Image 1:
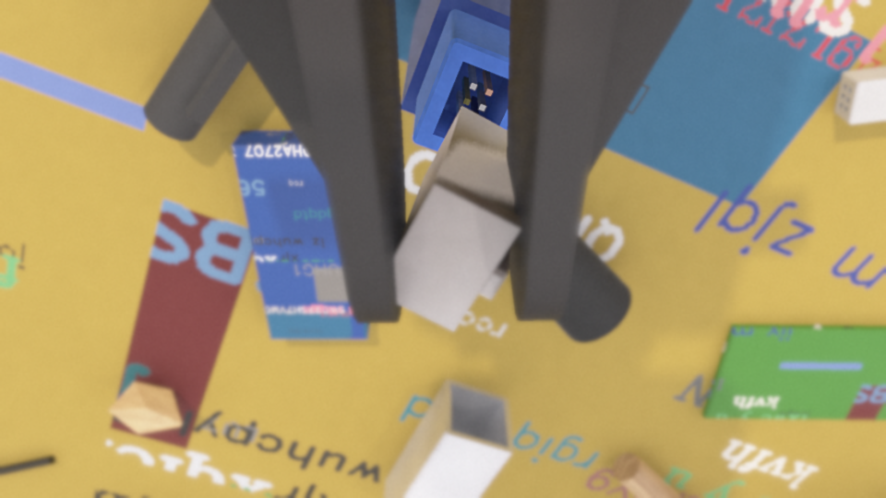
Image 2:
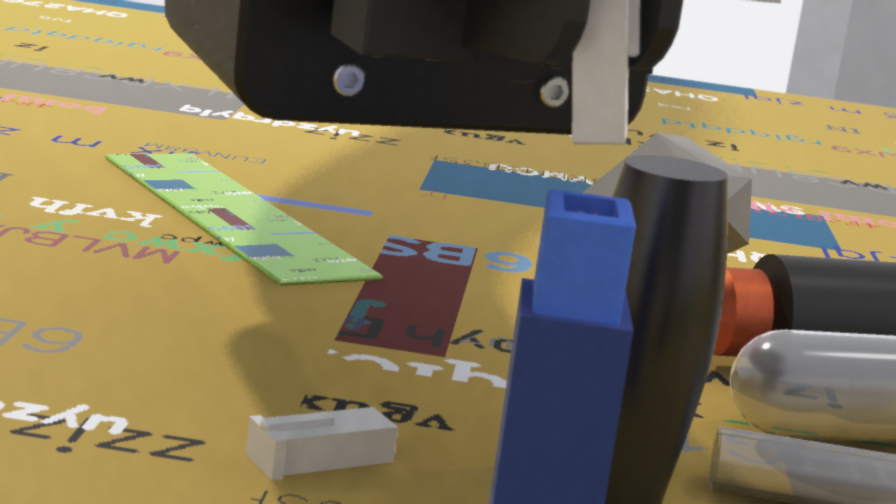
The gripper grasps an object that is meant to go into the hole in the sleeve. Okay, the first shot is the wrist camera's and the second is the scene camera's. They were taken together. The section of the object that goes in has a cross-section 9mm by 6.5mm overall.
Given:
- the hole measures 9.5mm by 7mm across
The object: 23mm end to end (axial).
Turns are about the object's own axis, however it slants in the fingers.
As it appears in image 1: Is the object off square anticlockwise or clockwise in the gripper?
Clockwise
